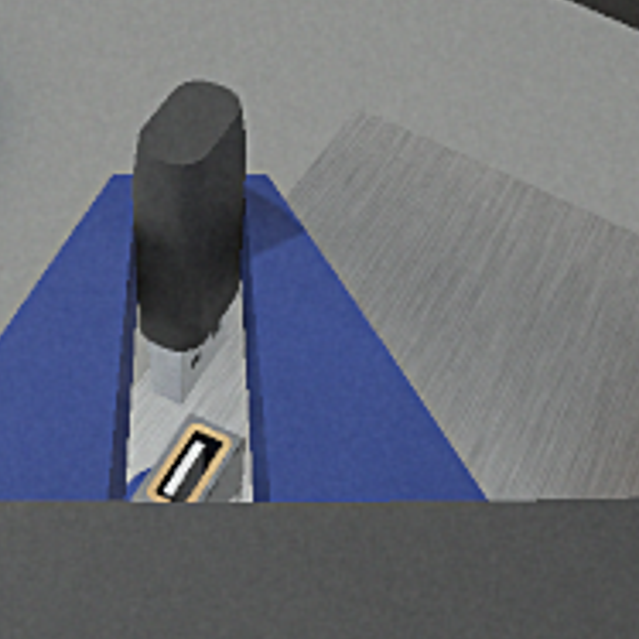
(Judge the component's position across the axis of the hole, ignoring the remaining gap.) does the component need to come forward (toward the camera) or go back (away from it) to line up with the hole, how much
back, 1.4 mm
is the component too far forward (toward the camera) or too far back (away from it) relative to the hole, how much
too far forward, 1.4 mm
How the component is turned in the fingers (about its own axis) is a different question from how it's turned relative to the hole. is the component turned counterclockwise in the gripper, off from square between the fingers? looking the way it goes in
no
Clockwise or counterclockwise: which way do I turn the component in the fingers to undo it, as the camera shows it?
counterclockwise
